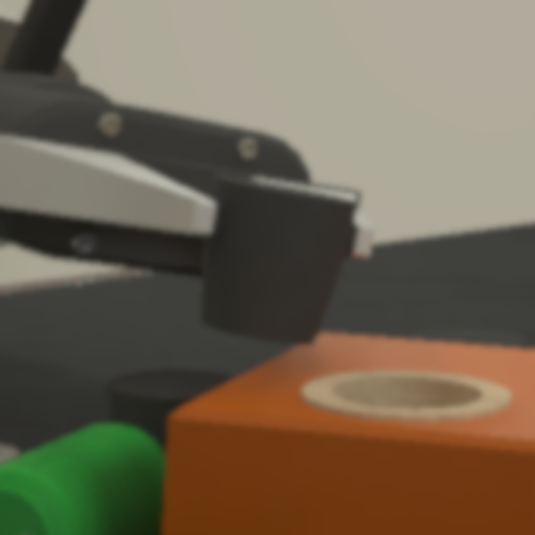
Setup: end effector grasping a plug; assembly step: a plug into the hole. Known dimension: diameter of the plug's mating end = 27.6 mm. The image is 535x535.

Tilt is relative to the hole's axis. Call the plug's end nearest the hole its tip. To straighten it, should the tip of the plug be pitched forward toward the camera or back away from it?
The tip should be pitched back away from the camera.

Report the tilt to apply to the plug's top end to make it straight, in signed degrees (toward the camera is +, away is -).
+4°

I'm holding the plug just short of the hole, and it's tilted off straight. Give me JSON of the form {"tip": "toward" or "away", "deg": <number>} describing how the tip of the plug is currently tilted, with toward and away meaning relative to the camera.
{"tip": "toward", "deg": 4}

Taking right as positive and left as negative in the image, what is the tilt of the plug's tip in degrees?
-9°

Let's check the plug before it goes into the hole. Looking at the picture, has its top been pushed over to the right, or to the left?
Right

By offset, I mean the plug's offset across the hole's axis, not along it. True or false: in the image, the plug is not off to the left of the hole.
False

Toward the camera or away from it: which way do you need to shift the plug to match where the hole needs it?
Toward

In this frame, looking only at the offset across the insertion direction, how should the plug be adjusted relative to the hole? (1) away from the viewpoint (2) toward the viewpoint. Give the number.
2
